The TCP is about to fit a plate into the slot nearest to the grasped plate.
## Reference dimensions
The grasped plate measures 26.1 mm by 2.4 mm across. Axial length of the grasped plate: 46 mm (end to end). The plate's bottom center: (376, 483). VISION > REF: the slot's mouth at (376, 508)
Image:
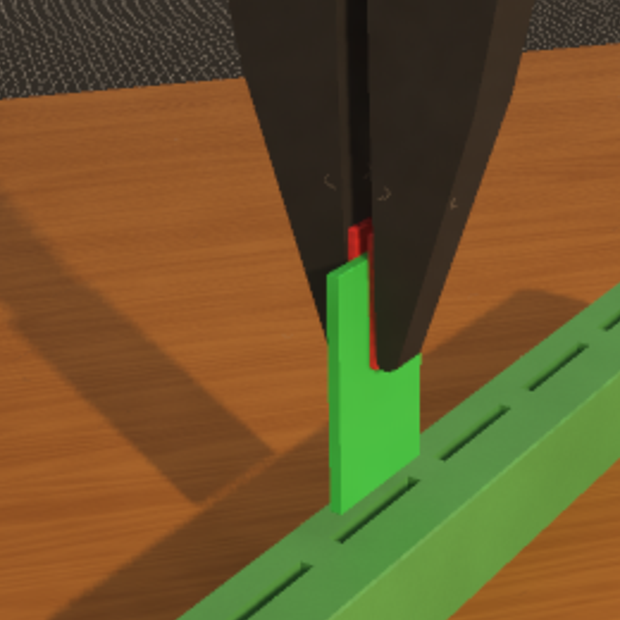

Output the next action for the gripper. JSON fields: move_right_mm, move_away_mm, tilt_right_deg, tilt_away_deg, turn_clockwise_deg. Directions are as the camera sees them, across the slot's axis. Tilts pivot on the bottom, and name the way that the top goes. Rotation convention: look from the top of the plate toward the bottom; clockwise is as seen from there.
{"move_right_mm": 0.0, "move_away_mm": 0.0, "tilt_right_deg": 0, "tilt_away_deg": 0, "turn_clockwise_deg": 0}
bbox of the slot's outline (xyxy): [328, 476, 421, 543]
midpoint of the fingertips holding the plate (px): (374, 359)
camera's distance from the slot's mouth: 30.0 cm
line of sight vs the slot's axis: 58°
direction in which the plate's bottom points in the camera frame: [0.02, 0.87, 0.48]
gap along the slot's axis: 5.6 mm
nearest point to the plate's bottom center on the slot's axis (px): (376, 483)
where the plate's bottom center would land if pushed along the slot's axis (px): (376, 508)
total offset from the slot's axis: 0.0 mm
